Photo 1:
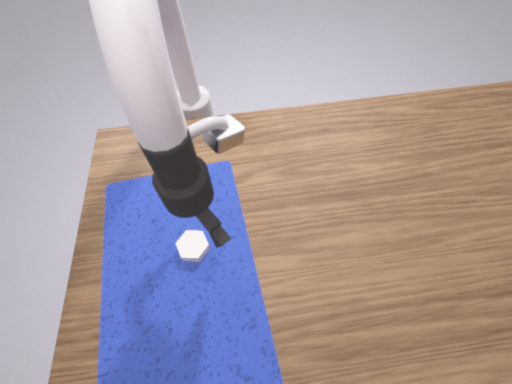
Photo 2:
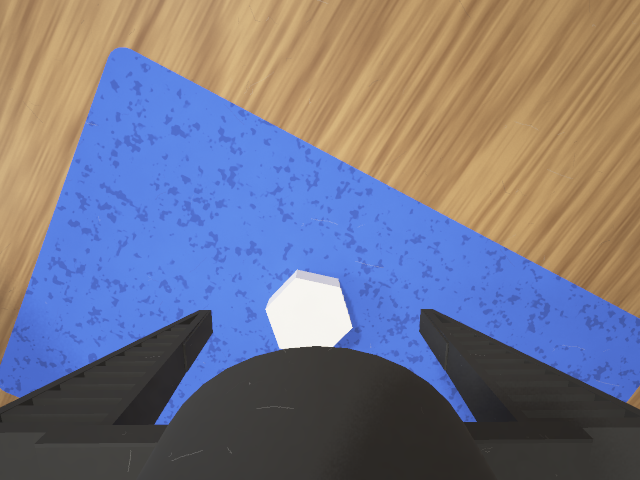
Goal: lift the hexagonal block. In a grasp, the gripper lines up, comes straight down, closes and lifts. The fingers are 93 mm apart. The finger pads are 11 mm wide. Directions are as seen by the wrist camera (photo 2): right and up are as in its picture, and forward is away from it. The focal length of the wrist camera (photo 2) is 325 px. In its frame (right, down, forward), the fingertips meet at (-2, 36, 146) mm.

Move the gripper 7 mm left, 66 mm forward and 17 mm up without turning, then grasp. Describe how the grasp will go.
It slips out as the fingers close.

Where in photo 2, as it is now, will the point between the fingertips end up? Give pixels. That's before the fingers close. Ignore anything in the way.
(306, 269)

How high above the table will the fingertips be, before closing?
7 mm

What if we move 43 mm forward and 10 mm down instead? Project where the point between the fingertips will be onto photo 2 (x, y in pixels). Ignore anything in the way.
(317, 319)

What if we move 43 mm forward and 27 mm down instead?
(317, 348)

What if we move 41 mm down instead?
(316, 411)

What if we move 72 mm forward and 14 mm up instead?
(317, 273)

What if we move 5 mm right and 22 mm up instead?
(327, 272)

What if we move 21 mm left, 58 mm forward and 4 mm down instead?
(283, 303)

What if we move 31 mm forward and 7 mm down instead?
(317, 318)

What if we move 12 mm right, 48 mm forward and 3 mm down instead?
(337, 305)
